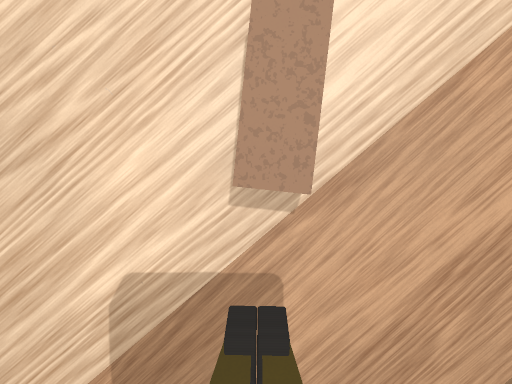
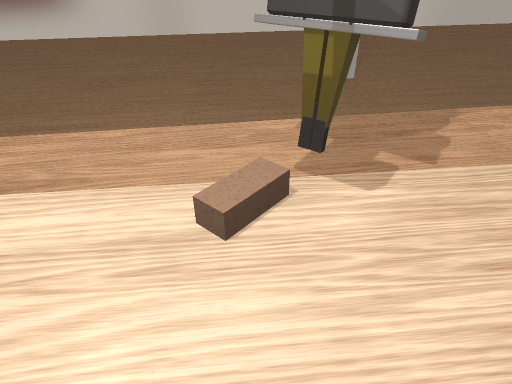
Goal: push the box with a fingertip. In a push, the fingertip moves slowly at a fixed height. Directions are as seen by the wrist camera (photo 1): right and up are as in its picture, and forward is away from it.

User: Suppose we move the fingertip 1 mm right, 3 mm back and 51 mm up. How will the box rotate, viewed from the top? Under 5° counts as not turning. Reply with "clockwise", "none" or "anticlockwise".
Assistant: none

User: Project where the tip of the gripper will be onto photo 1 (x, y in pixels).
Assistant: (261, 176)
